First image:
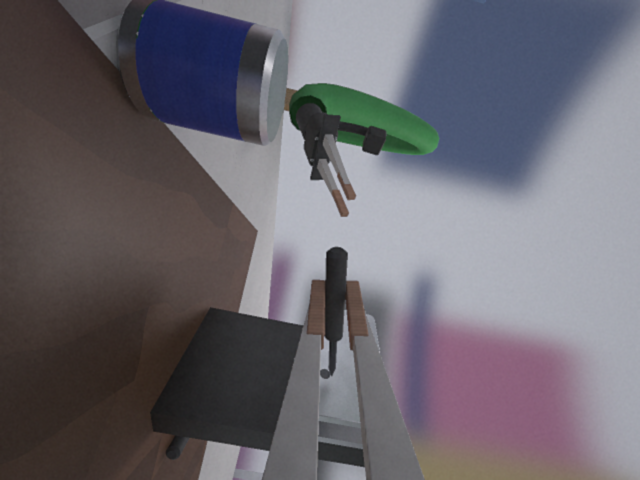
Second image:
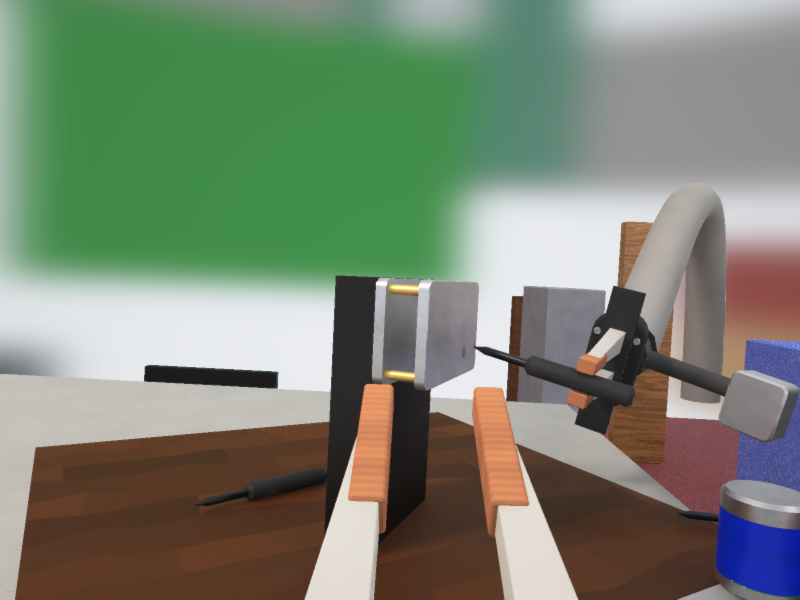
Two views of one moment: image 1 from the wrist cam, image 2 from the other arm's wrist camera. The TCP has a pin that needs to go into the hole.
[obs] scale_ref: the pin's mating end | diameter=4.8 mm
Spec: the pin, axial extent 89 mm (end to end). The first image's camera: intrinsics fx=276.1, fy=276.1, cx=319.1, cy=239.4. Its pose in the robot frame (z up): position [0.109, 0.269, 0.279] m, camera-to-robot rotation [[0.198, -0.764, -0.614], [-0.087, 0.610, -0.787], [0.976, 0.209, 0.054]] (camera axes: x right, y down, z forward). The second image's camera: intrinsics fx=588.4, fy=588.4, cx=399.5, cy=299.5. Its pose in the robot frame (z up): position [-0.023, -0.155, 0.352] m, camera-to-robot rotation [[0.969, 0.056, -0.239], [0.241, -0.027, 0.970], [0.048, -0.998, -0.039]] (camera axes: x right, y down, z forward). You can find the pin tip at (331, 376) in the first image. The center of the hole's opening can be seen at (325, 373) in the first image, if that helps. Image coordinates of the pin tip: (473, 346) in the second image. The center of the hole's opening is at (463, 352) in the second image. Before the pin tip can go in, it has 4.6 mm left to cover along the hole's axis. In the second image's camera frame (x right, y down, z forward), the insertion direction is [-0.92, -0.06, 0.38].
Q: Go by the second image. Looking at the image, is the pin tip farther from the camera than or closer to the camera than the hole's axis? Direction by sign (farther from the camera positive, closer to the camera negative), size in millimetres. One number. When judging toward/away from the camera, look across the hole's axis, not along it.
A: 3.5
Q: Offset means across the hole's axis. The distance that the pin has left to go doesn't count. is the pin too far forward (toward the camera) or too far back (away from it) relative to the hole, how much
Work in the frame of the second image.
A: too far back, 3.5 mm
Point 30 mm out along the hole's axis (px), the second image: (515, 357)
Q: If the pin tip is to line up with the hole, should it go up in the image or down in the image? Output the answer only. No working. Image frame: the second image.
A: Down
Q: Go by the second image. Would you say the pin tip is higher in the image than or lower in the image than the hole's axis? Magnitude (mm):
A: Higher, 3.9 mm
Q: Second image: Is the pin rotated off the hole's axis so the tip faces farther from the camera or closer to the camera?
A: Farther
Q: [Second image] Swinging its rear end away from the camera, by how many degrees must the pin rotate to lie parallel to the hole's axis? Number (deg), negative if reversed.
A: 3
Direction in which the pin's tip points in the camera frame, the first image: [-0.01, 0.91, 0.42]
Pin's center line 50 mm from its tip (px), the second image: (558, 374)
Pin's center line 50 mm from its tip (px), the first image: (334, 312)
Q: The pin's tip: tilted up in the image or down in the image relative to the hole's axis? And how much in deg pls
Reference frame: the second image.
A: Up, 12 degrees
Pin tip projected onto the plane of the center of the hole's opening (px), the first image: (330, 380)
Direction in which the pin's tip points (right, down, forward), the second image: [-0.86, -0.26, 0.43]
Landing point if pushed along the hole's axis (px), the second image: (466, 346)
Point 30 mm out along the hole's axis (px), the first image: (335, 343)
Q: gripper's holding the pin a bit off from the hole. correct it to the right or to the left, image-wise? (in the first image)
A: to the left
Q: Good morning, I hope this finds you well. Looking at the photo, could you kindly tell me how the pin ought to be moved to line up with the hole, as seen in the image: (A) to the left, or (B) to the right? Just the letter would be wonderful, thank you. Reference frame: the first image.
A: A
